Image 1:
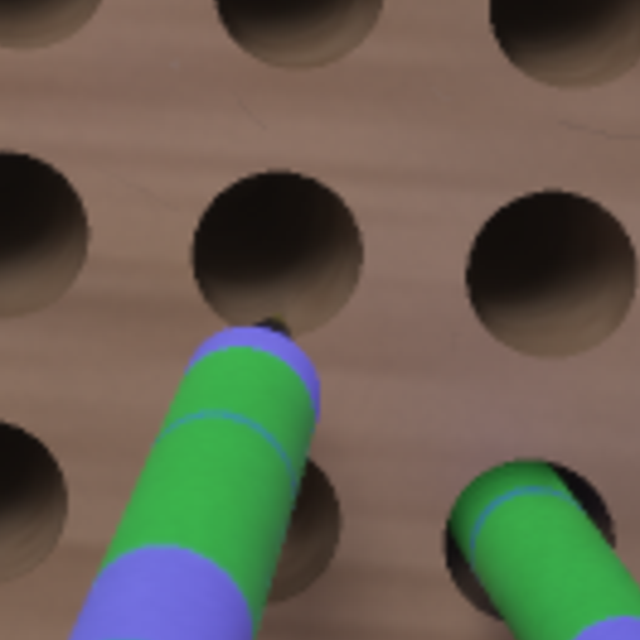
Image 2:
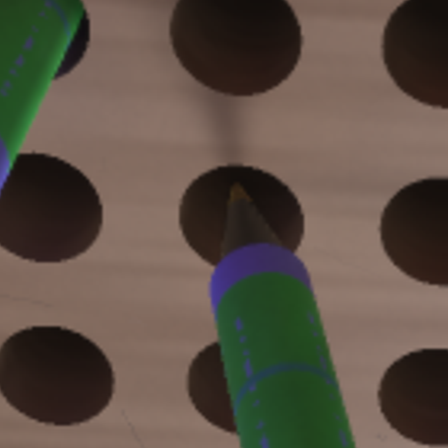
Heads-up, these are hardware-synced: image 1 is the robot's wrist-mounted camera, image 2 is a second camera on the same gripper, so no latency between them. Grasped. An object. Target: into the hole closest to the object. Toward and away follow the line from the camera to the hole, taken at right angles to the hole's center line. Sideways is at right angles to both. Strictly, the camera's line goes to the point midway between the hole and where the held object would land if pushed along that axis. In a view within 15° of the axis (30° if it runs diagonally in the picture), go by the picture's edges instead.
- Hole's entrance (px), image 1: (277, 255)
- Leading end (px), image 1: (278, 320)
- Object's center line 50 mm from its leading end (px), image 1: (179, 595)
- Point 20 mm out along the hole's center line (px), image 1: (335, 349)
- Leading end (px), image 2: (236, 187)
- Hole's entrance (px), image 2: (241, 220)
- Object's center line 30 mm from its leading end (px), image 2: (283, 385)
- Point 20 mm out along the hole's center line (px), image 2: (205, 348)
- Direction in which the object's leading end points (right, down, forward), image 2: [-0.24, -0.56, 0.79]
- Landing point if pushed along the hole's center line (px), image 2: (238, 181)
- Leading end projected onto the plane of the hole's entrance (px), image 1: (275, 314)
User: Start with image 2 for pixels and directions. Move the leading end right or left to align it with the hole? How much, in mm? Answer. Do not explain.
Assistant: Right, 1.1 mm
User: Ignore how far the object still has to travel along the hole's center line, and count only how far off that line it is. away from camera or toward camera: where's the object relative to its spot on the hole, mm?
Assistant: toward camera, 3.6 mm
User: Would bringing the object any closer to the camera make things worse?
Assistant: Yes
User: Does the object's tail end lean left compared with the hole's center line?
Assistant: No
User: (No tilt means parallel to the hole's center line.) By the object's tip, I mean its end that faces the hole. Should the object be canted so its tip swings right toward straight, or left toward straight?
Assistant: Right
